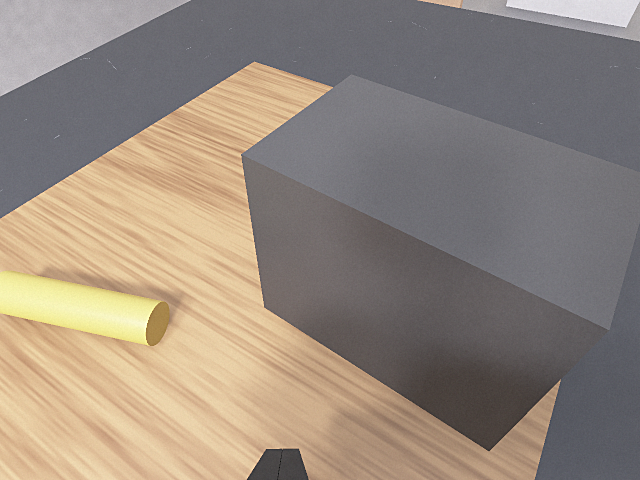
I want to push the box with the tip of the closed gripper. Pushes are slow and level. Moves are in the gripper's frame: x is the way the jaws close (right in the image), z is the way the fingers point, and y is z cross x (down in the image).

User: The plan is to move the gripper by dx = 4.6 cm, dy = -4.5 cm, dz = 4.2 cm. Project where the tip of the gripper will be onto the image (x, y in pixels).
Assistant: (393, 303)

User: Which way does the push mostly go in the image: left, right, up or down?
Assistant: up

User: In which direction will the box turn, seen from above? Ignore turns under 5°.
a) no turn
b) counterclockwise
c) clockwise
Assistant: a

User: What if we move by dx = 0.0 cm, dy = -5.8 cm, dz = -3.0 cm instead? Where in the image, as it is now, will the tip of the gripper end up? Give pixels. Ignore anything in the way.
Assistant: (274, 301)

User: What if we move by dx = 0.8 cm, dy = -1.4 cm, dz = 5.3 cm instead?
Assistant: (307, 365)

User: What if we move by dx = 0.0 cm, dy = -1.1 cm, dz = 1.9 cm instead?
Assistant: (286, 403)
